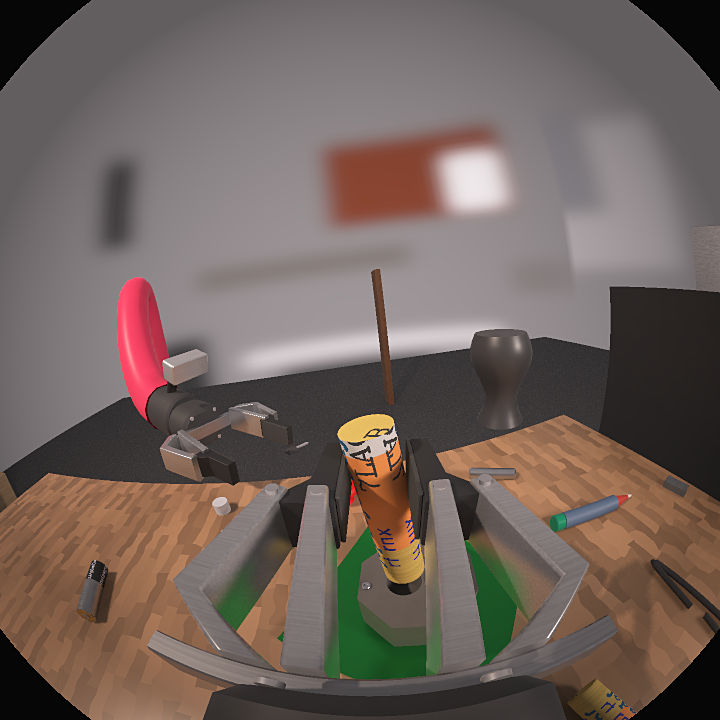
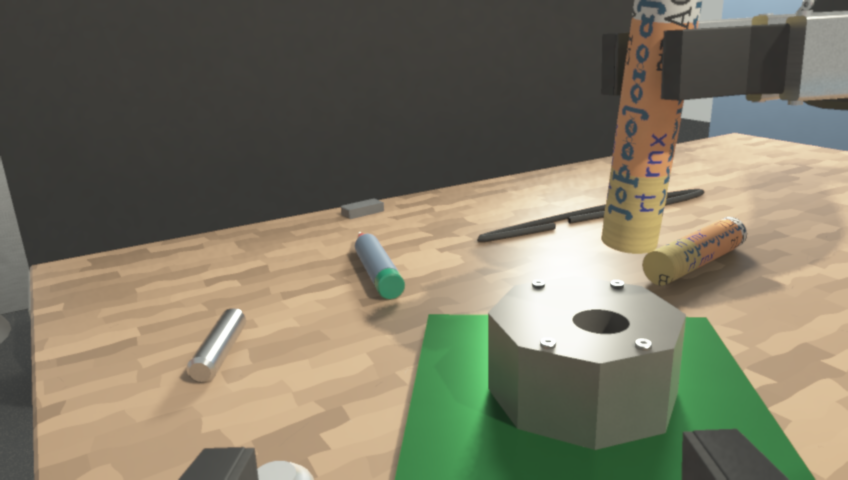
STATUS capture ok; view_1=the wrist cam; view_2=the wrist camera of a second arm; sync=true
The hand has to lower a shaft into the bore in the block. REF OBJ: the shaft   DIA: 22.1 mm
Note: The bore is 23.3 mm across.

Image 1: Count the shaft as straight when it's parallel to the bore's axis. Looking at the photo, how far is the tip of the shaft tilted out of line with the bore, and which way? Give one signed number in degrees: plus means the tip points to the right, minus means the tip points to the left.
7.0°

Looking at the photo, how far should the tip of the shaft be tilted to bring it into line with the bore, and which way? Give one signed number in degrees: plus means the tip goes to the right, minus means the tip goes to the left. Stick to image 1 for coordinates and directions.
-7.0°

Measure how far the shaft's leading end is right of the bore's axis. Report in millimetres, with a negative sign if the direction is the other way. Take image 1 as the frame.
0.6

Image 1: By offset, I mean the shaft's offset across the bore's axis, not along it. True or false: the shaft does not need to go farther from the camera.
False

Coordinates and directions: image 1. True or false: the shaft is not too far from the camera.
True

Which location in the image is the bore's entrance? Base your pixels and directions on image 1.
(404, 581)

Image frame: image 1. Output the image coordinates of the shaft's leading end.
(404, 567)

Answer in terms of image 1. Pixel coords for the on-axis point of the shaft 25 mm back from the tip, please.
(397, 542)

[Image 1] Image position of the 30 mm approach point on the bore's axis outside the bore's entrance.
(403, 556)

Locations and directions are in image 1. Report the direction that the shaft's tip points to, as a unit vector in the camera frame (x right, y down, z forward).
[0.24, 0.95, 0.20]

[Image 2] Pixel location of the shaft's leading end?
(628, 241)

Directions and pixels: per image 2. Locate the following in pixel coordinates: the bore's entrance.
(600, 321)

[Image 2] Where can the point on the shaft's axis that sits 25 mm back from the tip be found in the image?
(638, 183)

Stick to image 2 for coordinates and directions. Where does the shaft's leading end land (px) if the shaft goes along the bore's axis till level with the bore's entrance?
(623, 316)

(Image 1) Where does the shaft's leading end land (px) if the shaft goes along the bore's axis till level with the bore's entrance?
(405, 594)

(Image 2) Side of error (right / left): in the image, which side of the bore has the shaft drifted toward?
Right

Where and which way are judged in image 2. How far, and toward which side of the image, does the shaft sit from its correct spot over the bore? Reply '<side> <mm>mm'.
right 9.0mm
